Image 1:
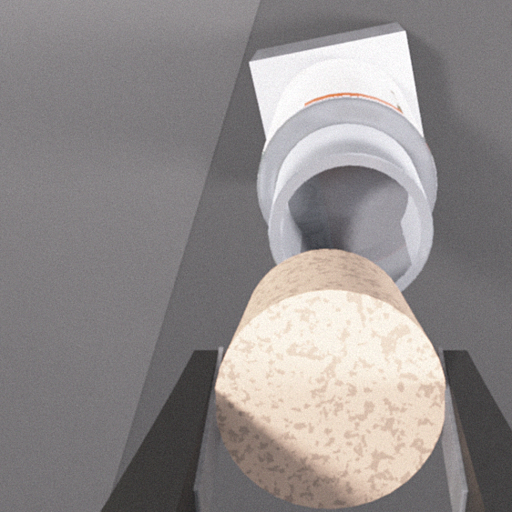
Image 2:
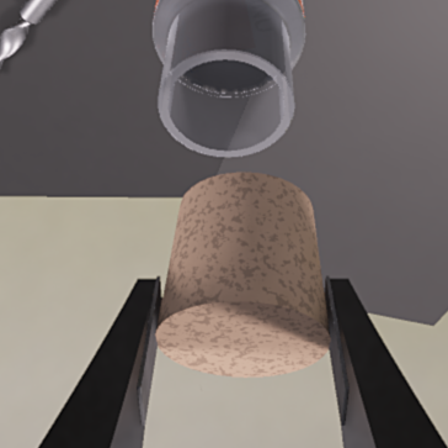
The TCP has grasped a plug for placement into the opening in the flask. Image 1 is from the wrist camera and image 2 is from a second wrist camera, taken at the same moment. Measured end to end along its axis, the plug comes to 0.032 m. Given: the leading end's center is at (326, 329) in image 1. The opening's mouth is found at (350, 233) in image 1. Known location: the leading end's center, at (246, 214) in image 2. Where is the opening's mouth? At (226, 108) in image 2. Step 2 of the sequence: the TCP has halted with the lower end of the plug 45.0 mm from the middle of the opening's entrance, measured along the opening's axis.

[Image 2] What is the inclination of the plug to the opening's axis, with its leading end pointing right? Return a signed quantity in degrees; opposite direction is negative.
1
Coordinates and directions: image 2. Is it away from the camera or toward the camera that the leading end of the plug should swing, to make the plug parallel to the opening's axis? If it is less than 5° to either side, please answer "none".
away
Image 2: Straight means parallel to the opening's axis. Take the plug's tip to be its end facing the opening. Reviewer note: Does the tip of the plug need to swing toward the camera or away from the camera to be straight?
The tip needs to swing 7° away from the camera.
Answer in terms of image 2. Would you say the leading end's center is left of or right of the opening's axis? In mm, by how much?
right, 6 mm
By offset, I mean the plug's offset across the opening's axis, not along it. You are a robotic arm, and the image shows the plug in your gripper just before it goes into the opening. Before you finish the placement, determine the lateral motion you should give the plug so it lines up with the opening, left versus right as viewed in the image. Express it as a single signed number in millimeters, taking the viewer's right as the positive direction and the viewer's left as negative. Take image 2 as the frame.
-6 mm
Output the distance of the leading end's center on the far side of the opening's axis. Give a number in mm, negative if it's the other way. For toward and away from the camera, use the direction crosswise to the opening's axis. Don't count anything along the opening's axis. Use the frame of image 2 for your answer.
-4
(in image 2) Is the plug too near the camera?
Yes
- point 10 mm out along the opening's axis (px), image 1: (352, 247)
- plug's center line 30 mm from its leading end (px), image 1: (330, 395)
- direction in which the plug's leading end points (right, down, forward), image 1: [-0.02, -0.15, 0.99]
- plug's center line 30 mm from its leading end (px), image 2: (243, 333)
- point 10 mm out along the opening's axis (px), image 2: (225, 129)
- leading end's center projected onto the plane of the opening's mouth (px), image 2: (246, 98)
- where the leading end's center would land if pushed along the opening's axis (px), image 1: (327, 246)
